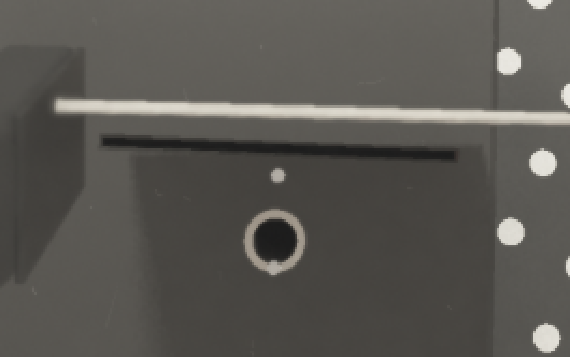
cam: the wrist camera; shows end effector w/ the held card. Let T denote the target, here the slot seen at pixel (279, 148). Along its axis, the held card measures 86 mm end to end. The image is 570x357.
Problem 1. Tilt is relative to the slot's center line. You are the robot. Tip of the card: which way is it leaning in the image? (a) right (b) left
b
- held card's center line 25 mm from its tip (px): (318, 115)
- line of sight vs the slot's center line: 2°
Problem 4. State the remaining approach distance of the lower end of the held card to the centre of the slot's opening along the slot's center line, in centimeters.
Hard to tell from nearly end-on: roughly 0.00 to 2.20 cm. A side view would settle it.
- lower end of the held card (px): (305, 115)
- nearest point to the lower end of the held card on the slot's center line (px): (278, 149)
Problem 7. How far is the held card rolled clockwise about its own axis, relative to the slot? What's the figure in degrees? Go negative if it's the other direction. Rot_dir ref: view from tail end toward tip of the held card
-1
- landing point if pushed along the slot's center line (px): (305, 115)
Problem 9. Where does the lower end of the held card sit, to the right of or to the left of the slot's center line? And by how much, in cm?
0.40 cm right
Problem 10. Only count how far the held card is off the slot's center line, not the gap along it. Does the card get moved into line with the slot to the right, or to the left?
left
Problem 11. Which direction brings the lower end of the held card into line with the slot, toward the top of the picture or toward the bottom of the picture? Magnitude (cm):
0.50 cm down
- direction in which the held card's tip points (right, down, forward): [-0.11, 0.17, 0.98]
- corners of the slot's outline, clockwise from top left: (108, 137), (449, 150), (449, 160), (107, 146)
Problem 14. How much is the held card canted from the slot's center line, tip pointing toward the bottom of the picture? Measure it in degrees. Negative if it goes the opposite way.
0
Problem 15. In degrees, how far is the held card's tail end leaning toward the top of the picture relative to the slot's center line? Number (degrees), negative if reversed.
0
